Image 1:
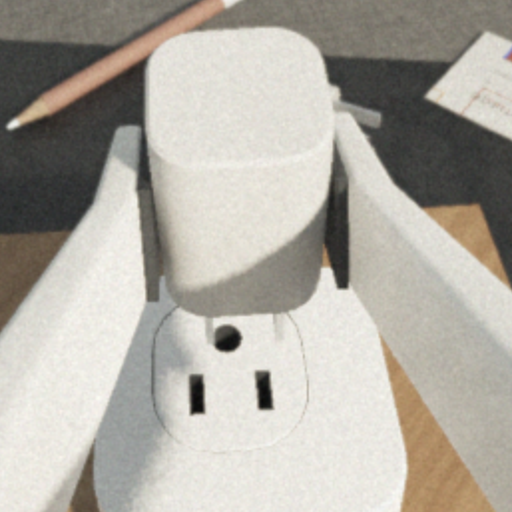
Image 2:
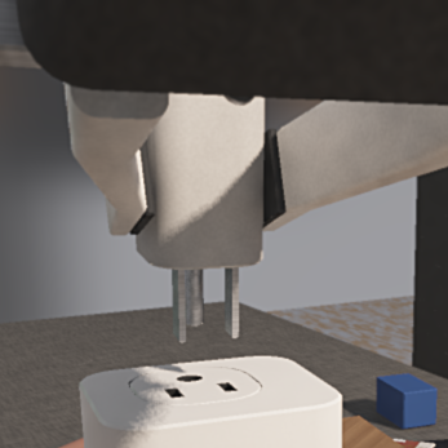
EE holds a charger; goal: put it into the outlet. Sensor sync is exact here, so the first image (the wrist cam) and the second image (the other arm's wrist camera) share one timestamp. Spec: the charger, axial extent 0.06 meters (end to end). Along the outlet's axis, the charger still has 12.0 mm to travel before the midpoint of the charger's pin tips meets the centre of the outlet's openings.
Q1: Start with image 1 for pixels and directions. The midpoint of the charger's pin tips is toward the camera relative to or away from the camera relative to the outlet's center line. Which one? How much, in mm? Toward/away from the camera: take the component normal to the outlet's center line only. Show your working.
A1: Image 1: lower end at [241, 301], outlet at [228, 366]
Image 2: lower end at [200, 330], outlet at [195, 384]
Let g be the gap along the axis, d the offset away from image 1's camera, and s the offset to the right in image 1
s ≈ 2.9 mm
In image 1 it looks 11.1 mm out along the axis: 0.51 g + 0.86 d - 0.01 s = 11.1
In image 2 it looks 13.3 mm out along the axis: 0.96 g + 0.27 d + 0.06 s = 13.3
Solving: g = 12.0 mm, d = 5.8 mm
So: away, 5.8 mm
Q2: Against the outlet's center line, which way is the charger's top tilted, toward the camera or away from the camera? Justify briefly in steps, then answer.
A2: If it were straight, the charger would be seen about 34° from end-on
It's seen about 29° from end-on
Its top leans 34 - 29 = 5° toward the camera, so its lower end points away from the camera
So: toward
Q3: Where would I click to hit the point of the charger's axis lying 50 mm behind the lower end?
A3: [237, 132]
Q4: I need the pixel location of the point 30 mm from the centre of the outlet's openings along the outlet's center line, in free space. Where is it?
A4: [223, 268]
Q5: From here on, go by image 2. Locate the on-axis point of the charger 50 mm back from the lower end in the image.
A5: [197, 121]
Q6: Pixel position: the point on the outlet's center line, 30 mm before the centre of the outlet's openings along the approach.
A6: [190, 261]
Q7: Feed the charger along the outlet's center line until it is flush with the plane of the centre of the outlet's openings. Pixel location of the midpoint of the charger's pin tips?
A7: [202, 377]
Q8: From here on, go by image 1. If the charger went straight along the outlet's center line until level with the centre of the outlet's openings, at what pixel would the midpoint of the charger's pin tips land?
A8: [242, 338]
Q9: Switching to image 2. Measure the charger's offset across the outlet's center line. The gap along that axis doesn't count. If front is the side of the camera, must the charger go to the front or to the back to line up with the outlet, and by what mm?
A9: To the front, 6.3 mm.
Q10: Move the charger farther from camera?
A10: No
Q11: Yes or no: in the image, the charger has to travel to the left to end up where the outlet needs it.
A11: Yes
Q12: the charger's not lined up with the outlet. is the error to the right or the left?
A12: to the right
